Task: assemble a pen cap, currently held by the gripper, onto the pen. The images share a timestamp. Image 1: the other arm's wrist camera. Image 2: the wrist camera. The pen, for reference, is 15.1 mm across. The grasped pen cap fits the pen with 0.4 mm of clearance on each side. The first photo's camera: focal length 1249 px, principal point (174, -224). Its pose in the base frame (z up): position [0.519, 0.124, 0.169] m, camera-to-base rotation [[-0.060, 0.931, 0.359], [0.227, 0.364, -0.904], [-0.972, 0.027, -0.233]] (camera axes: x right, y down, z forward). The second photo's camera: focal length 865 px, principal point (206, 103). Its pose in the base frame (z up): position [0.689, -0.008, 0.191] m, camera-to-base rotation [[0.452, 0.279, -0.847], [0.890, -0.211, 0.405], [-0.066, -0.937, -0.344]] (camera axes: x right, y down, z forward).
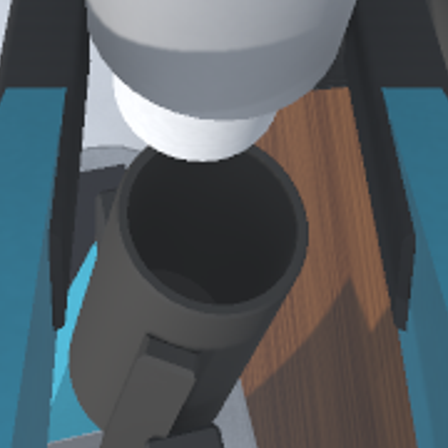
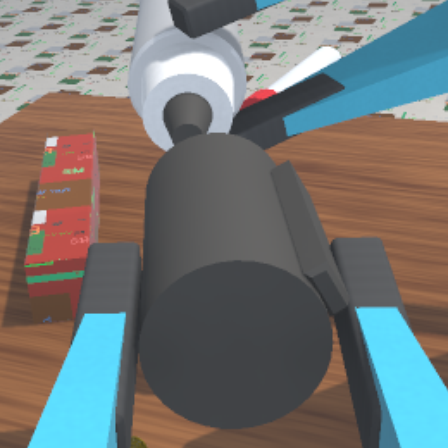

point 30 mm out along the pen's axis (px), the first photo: (158, 264)
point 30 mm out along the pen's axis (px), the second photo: (188, 257)
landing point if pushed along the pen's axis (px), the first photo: (229, 158)
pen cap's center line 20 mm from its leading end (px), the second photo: (225, 272)
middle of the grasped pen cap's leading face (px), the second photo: (214, 197)
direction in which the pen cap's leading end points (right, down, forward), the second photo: [-0.05, -0.31, 0.95]
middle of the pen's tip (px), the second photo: (187, 138)
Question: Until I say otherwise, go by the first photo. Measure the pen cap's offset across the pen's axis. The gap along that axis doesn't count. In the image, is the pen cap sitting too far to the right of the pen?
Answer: Yes
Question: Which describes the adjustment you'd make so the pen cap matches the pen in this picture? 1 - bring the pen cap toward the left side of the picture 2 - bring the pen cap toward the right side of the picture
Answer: 1
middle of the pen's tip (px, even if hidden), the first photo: (187, 127)
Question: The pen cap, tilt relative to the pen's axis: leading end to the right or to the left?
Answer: right
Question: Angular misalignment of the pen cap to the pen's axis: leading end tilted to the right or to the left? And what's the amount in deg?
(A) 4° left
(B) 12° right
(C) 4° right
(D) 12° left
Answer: C
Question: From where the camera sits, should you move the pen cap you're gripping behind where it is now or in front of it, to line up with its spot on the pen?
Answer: Behind
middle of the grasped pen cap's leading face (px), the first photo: (213, 217)
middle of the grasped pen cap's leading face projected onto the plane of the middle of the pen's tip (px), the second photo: (212, 155)
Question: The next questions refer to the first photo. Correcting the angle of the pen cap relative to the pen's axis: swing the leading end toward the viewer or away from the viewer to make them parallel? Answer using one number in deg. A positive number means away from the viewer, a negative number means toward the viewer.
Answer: -4
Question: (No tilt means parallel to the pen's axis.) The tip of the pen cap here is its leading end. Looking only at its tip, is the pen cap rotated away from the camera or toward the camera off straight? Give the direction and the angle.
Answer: Away from the camera, 4°
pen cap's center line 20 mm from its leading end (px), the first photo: (173, 307)
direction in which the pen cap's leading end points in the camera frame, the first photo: [0.18, -0.70, -0.69]
